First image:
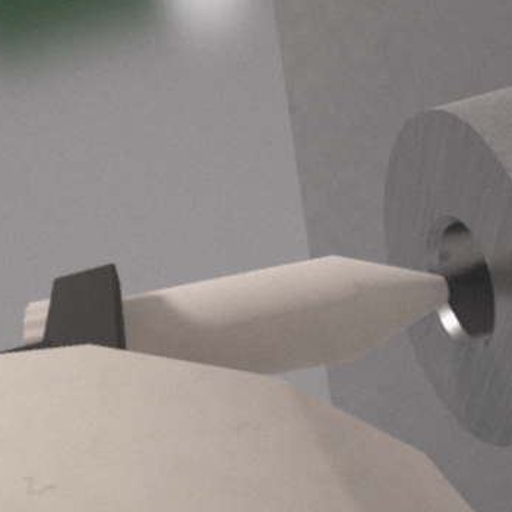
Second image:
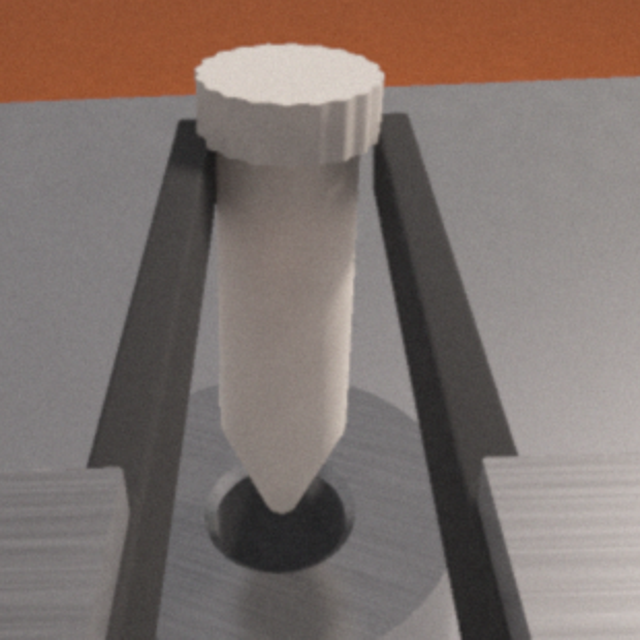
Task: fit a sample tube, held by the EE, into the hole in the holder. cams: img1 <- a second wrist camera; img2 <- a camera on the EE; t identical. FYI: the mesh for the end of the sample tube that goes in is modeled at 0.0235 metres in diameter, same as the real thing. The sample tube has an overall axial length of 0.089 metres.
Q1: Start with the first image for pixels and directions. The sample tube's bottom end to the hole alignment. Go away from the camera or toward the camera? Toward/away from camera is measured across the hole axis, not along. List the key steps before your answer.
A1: The first image: tip at (442, 289), hole at (457, 283)
The second image: tip at (281, 500), hole at (280, 509)
Let g be the gap along the axis, d the offset away from the first image's camera, and s the offset downward in the first image
s ≈ 0.4 mm
In the first image it looks 3.0 mm out along the axis: 0.93 g + 0.37 d = 3.0
In the second image it looks 0.4 mm across the axis (right is positive): -0.44 d - 0.9 s = 0.4
Solving: g = 3.9 mm, d = -1.7 mm
Final answer: away
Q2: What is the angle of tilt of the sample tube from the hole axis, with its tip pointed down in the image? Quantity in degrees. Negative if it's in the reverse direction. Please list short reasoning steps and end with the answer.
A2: Tip at (442, 289)
50 mm back along its center line: (211, 332)
If it were straight, that would be at (212, 341)
The difference has a component of 8.7 px up in the image
At about 4.41 px/mm, that's 8.7 / 4.41 = 2.0 mm
Its back end leans asin(2.0 / 50) = 2° that way, so its tip points down in the image
Final answer: 2
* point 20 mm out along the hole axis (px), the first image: (362, 305)
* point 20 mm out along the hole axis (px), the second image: (277, 431)
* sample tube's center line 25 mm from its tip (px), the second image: (283, 400)
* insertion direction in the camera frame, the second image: [0.02, 0.92, 0.40]
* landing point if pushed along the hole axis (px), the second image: (282, 515)
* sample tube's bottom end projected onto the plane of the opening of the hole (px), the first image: (460, 285)
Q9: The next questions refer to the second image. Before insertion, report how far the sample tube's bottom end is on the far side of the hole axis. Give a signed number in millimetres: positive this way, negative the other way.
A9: -1.6
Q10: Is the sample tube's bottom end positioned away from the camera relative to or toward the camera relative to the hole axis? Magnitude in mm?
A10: toward, 1.6 mm
